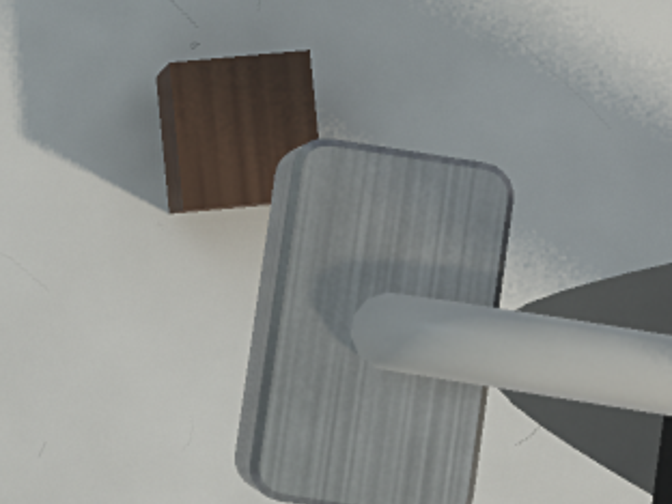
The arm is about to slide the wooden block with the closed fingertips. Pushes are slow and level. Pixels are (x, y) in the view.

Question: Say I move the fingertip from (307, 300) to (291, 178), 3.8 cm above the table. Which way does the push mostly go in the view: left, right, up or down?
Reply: up

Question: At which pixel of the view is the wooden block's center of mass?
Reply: (237, 134)

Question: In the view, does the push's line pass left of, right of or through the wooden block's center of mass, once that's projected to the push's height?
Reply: Right of it

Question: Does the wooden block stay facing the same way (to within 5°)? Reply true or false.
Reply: false
